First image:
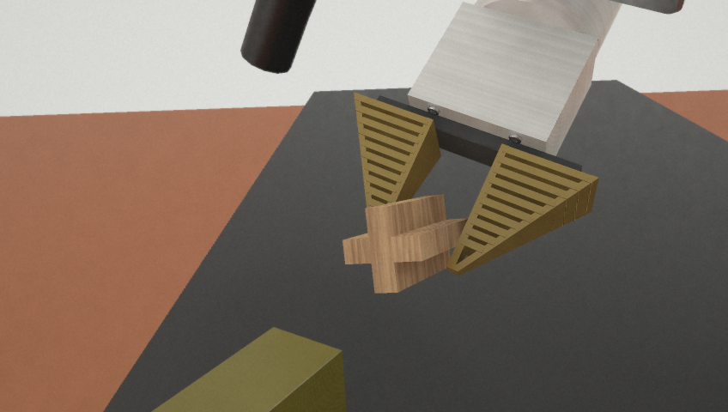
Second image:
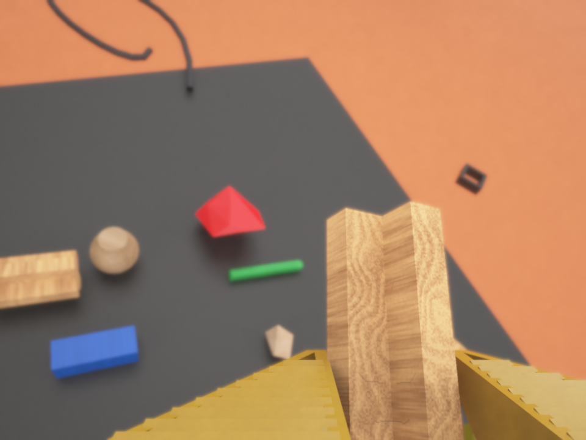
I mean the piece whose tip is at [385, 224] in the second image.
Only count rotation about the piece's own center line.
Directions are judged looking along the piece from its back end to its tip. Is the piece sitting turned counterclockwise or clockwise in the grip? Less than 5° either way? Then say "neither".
clockwise
